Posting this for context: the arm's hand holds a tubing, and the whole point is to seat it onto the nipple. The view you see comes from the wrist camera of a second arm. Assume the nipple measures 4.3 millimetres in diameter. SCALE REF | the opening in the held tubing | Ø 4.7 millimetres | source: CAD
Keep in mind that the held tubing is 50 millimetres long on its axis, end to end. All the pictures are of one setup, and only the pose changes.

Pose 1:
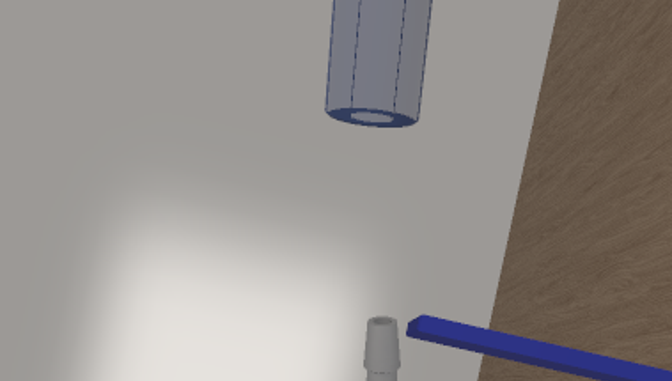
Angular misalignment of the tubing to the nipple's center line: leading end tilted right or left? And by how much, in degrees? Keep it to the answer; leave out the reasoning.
left, 5°

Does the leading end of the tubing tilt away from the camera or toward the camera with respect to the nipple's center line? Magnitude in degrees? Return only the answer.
away, 1°

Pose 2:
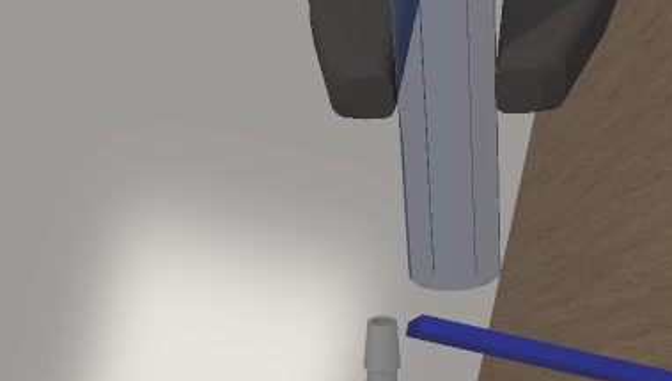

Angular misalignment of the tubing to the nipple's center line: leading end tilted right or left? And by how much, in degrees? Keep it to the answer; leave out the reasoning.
right, 4°

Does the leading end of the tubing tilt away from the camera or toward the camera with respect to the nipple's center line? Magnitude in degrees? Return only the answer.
away, 4°

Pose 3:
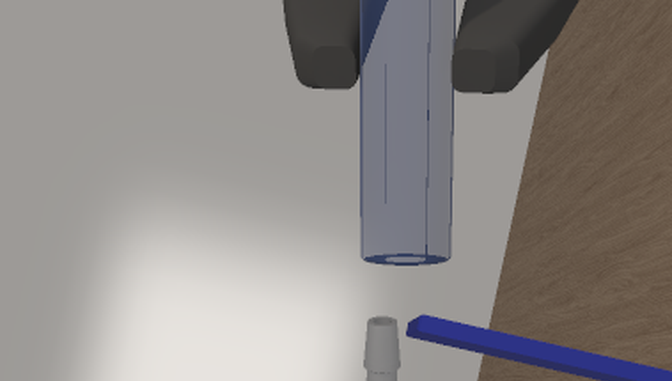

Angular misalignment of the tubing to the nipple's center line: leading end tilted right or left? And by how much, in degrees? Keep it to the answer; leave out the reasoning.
0°

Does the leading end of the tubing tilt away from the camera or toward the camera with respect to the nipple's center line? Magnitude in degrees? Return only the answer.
toward, 9°

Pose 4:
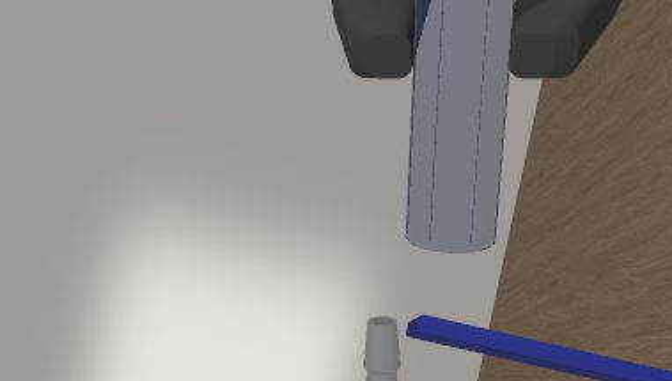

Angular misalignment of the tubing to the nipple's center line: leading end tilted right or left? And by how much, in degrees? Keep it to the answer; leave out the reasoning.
left, 2°

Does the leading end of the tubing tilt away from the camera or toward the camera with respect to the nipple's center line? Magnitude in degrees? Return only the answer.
0°

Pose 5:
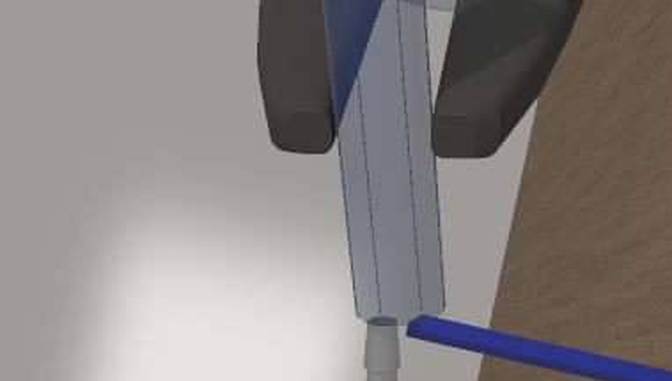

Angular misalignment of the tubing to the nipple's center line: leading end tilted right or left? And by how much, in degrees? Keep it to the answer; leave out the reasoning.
right, 5°

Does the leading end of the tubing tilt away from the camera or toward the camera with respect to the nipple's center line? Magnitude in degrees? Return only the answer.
away, 1°

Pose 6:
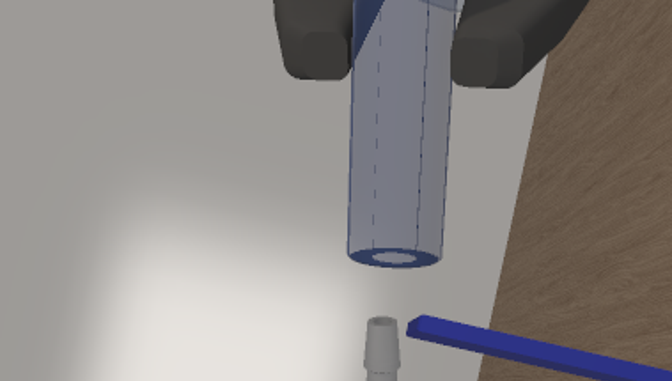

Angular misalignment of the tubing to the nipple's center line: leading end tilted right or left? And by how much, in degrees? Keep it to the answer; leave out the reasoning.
left, 2°

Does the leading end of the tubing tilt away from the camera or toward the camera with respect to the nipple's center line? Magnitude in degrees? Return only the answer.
toward, 4°

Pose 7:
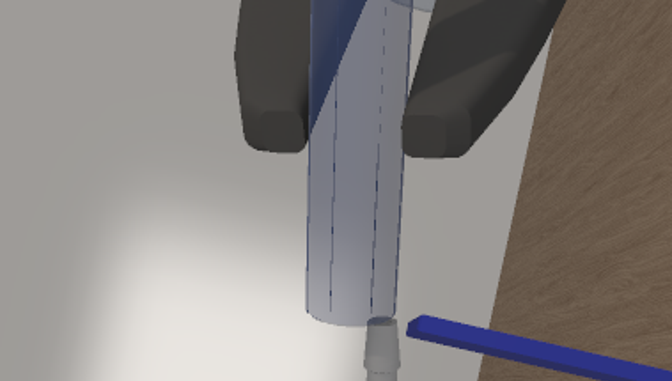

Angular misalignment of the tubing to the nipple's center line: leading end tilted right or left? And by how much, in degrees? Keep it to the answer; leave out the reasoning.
left, 2°

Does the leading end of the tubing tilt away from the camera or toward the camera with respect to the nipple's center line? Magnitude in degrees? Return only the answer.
away, 1°

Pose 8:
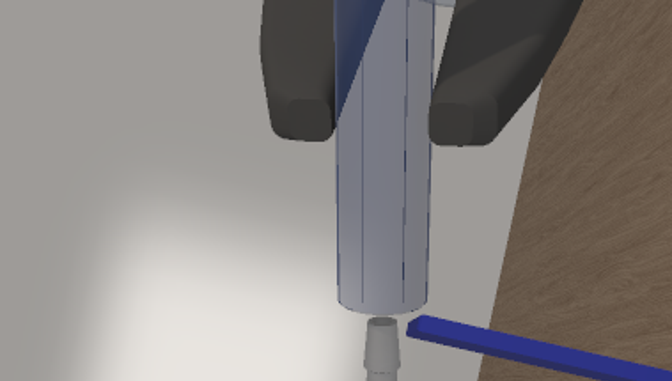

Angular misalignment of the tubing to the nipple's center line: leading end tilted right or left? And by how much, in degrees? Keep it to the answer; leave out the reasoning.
0°

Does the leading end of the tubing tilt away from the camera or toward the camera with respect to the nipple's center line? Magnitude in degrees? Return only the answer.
0°
